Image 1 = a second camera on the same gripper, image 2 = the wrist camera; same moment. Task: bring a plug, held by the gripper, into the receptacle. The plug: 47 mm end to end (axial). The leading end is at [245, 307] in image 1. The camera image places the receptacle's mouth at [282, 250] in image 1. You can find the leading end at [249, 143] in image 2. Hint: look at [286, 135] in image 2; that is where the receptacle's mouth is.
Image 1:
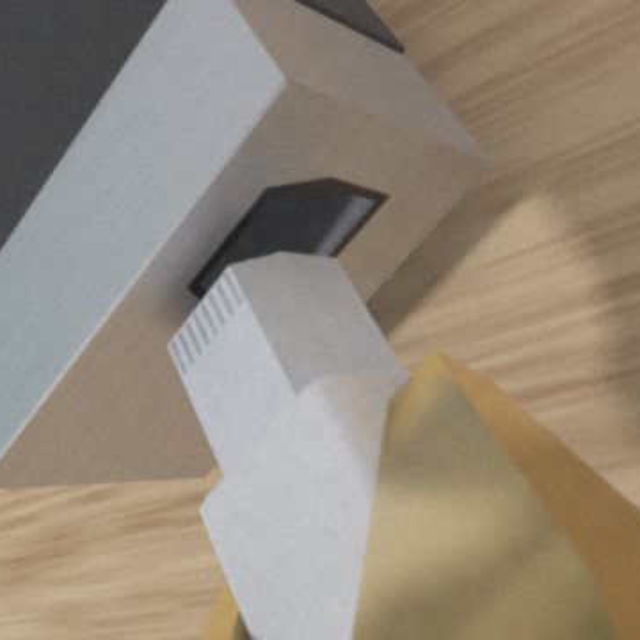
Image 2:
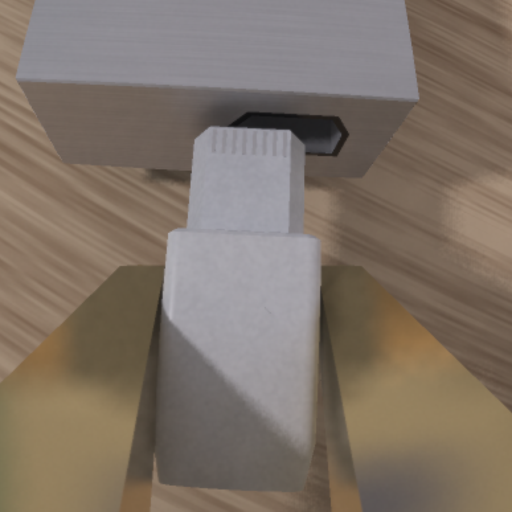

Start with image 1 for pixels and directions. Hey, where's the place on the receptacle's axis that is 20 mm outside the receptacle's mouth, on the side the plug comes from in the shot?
[382, 423]

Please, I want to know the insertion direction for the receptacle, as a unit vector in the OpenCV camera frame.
[-0.45, -0.69, 0.56]

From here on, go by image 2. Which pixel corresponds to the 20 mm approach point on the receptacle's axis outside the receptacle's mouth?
[287, 267]

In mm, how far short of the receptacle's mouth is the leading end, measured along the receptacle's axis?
2.4 mm

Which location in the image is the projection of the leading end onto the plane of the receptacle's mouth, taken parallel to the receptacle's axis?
[249, 128]

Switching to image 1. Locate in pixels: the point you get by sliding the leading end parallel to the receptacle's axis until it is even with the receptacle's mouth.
[235, 288]

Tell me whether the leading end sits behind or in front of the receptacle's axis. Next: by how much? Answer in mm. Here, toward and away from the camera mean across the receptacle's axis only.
Behind, 1.8 mm

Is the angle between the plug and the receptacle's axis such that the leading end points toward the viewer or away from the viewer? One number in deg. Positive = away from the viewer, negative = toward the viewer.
-2

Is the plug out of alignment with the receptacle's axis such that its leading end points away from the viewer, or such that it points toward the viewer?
Toward

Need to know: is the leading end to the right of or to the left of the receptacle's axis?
Left

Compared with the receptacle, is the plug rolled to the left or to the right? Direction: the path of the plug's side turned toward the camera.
Left

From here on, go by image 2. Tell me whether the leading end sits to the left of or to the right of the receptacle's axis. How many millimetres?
Left, 5.4 mm
